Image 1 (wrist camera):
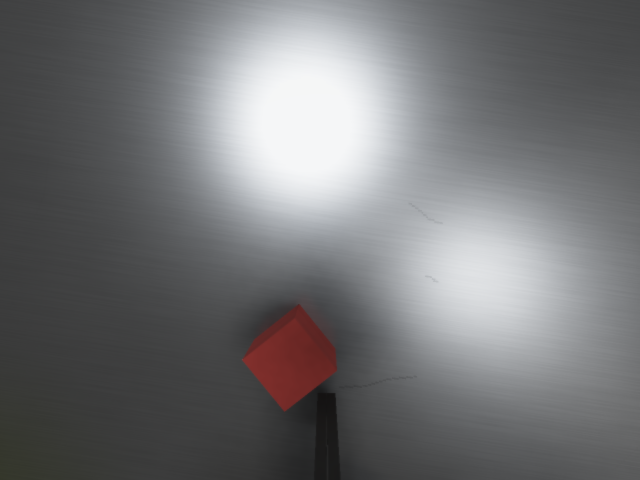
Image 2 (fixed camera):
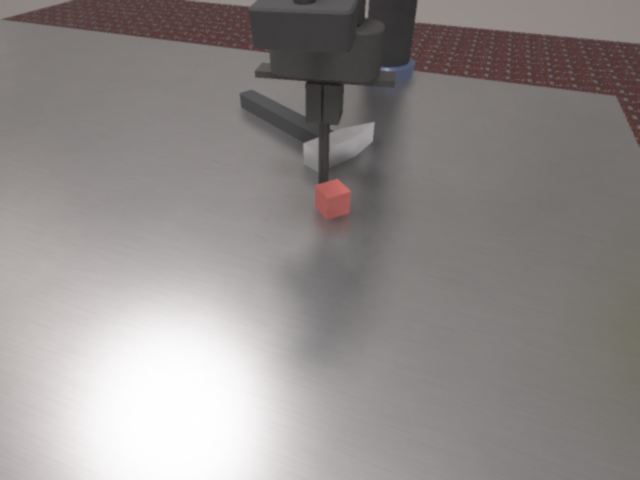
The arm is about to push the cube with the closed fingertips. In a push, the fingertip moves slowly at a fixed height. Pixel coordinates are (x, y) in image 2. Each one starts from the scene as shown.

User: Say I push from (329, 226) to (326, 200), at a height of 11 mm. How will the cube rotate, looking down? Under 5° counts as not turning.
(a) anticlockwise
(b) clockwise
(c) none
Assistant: b

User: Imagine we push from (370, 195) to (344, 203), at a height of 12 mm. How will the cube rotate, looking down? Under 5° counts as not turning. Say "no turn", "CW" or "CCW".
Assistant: CW

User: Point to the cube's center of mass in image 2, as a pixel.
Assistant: (332, 199)

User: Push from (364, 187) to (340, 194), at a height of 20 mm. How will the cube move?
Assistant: It slides, and turns clockwise by about 35° (seen from above).

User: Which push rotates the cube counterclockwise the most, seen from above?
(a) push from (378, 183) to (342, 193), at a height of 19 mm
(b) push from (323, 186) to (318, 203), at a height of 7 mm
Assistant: (b)
